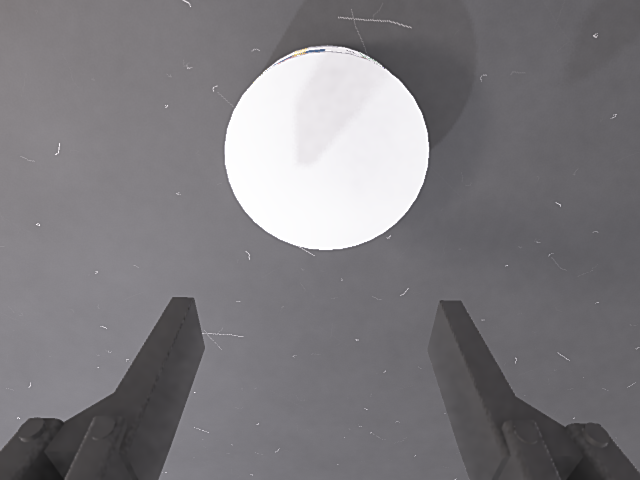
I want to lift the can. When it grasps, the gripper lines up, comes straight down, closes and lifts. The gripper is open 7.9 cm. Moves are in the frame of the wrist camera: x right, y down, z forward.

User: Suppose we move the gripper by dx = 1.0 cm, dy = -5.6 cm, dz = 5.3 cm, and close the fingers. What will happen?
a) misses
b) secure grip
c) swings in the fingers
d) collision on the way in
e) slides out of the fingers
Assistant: d

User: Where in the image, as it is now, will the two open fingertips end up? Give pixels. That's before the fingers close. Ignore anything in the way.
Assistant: (255, 183) and (418, 185)

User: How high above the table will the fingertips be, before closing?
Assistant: 1.8 cm
